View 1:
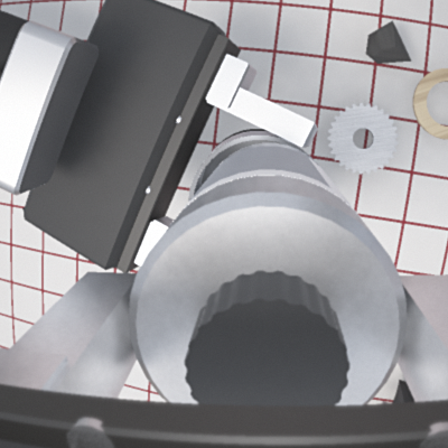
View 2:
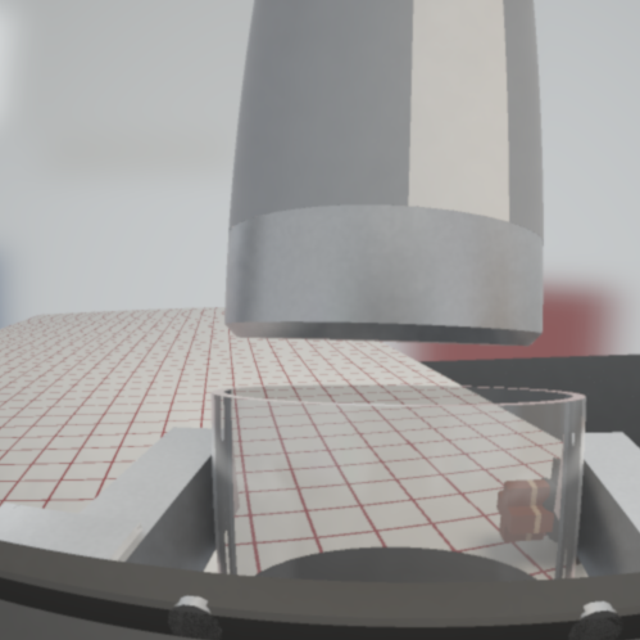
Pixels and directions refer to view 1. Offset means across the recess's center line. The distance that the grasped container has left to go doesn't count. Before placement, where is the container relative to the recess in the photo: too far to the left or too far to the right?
It's too far to the right.

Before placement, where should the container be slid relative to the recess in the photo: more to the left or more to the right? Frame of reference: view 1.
It should be slid more to the left.

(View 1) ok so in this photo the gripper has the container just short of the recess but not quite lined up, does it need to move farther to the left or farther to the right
farther to the left

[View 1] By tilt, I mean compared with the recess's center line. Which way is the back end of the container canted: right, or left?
It's canted left.

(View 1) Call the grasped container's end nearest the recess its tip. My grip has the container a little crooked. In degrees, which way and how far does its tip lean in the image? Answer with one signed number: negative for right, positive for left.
-2°

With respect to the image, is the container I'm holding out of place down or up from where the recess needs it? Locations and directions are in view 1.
up
